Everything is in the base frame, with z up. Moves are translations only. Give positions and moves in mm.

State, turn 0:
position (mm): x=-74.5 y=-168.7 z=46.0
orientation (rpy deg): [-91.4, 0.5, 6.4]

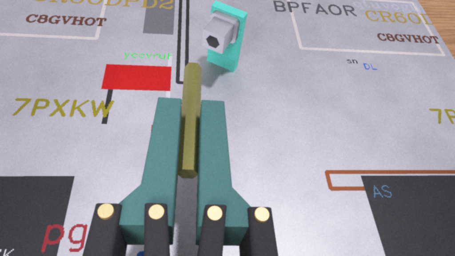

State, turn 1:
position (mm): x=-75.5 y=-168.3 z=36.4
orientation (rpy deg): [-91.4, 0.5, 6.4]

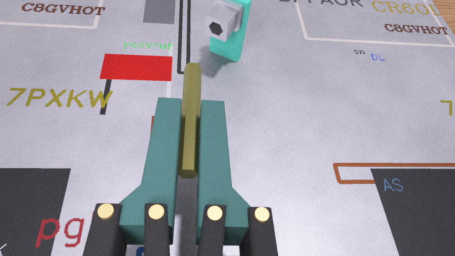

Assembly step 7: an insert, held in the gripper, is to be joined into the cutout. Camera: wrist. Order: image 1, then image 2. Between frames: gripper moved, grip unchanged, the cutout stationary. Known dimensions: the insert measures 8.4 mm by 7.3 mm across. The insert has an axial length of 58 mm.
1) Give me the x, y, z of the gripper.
x=-75.5 y=-168.3 z=36.4
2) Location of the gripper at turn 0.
x=-74.5 y=-168.7 z=46.0
